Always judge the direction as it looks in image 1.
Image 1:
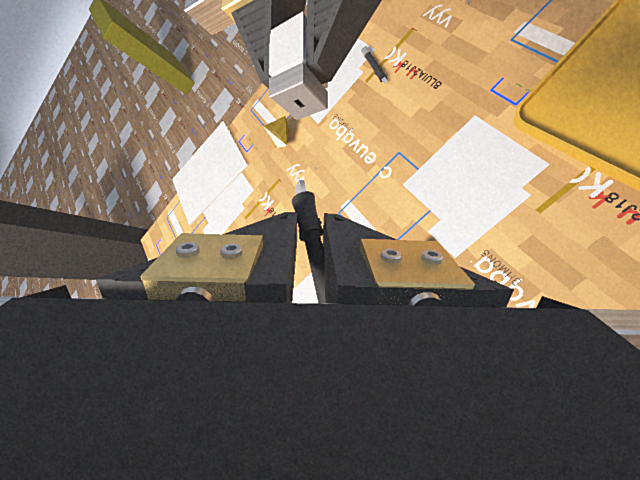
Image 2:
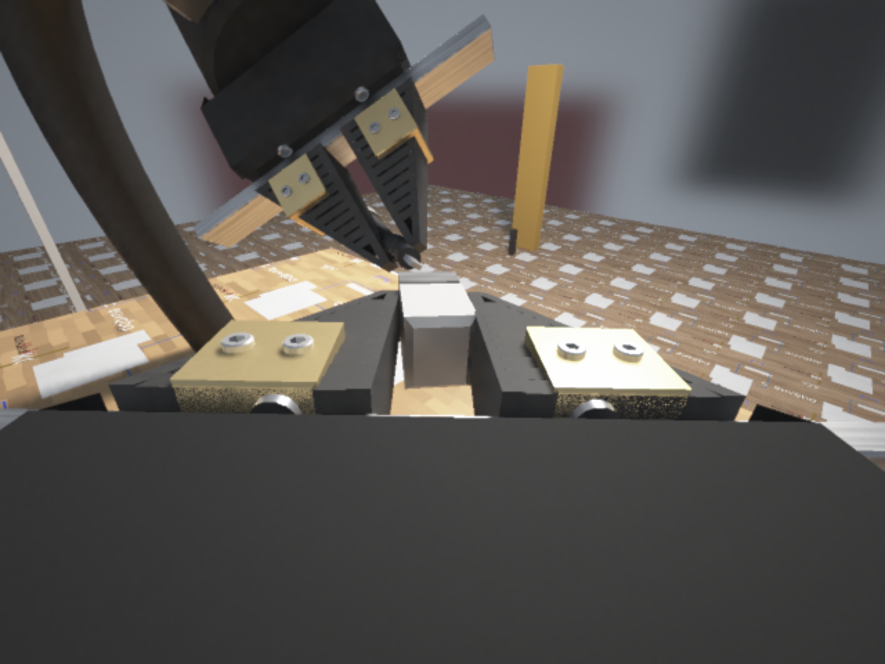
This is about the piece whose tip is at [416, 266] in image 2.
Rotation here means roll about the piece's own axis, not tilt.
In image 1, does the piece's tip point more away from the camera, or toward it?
away

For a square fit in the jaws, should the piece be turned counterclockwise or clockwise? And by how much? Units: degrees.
22.2° counterclockwise

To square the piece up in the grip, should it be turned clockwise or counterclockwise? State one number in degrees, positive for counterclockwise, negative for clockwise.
+22.2
